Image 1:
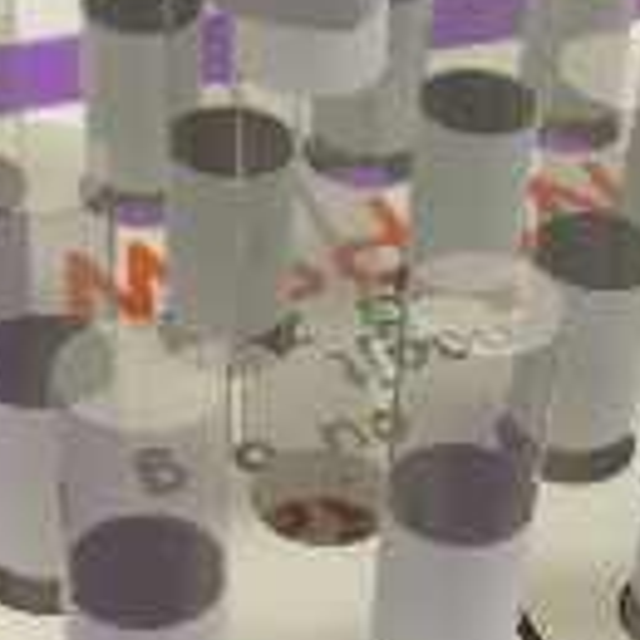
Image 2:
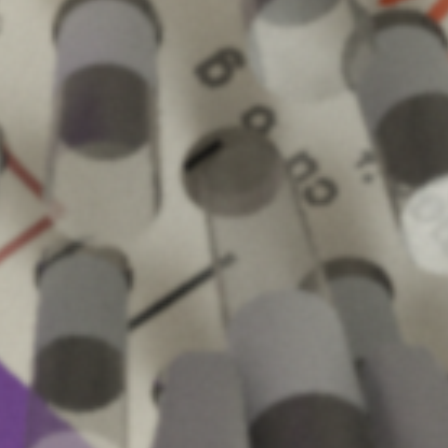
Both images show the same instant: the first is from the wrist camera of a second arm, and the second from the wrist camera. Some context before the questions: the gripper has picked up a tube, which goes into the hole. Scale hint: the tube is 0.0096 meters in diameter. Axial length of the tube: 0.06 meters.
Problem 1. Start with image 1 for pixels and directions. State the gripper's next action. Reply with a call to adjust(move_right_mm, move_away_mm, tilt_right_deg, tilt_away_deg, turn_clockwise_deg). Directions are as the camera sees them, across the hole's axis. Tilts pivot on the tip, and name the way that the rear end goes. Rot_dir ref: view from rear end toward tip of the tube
adjust(1.5, -1.4, 2, -2, 0)
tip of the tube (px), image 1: [308, 428]
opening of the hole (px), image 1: [323, 495]
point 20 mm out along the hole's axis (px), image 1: [337, 280]
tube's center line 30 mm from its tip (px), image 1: [310, 61]
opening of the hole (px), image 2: [232, 173]
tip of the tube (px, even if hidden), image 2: [246, 182]
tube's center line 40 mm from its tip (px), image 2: [299, 406]
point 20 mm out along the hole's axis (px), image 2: [245, 274]
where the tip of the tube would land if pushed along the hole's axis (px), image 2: [243, 158]
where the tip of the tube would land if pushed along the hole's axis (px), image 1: [305, 481]
